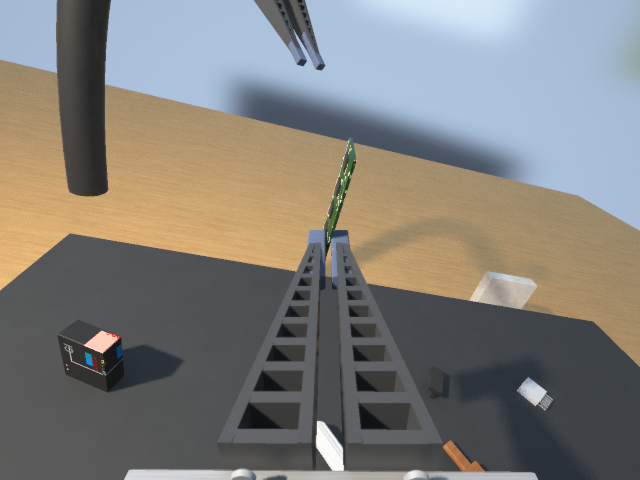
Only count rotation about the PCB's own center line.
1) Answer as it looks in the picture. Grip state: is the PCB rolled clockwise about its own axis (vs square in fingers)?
Yes

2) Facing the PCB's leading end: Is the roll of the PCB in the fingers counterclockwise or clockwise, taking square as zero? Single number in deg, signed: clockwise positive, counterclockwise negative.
-14
